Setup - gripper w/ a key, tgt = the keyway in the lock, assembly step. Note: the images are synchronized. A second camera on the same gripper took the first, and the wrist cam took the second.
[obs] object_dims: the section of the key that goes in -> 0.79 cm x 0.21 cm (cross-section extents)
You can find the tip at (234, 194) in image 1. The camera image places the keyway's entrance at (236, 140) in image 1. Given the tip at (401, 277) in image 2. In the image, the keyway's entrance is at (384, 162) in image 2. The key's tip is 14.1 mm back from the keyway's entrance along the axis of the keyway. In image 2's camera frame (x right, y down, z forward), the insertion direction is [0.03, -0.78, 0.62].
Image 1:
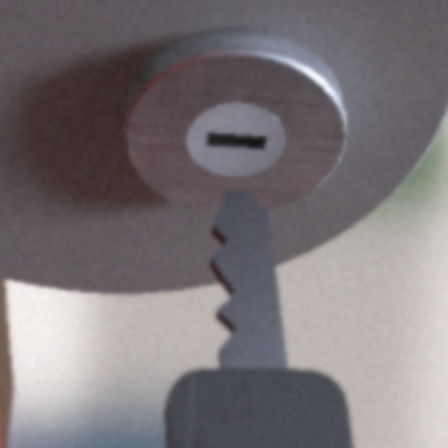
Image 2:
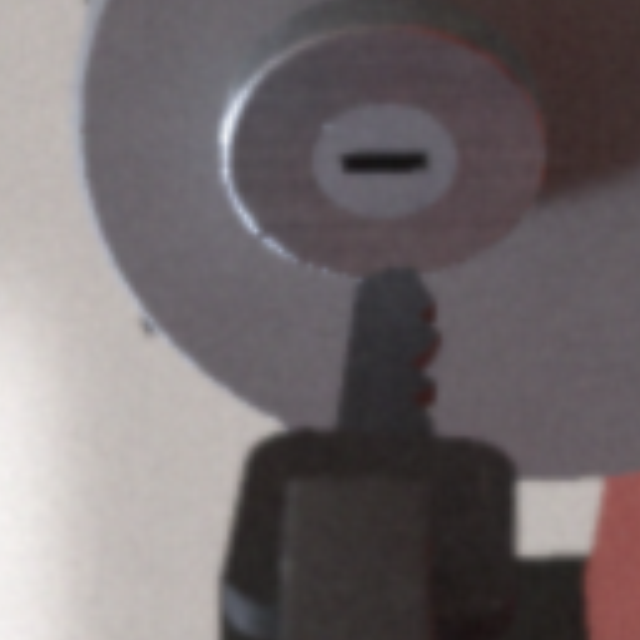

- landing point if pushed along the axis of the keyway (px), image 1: (229, 126)
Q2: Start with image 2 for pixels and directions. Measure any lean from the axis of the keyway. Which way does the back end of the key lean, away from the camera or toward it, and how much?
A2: Toward the camera, 10 degrees.
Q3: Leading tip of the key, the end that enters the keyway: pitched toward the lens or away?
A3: Away
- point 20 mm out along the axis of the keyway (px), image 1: (243, 241)
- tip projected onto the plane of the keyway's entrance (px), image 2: (398, 182)
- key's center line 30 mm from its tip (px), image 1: (256, 407)
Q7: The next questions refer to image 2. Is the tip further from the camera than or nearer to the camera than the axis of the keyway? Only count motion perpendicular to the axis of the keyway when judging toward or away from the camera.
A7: further
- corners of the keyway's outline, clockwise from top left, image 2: (340, 152), (427, 150), (428, 171), (341, 174)
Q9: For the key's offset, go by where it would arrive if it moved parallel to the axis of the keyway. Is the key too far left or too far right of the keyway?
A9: right
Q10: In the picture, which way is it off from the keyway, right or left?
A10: right
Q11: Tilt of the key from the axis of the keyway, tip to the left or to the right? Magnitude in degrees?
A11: right, 4 degrees
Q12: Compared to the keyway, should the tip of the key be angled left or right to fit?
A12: Left.
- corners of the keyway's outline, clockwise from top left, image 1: (207, 131), (267, 136), (264, 149), (205, 145)
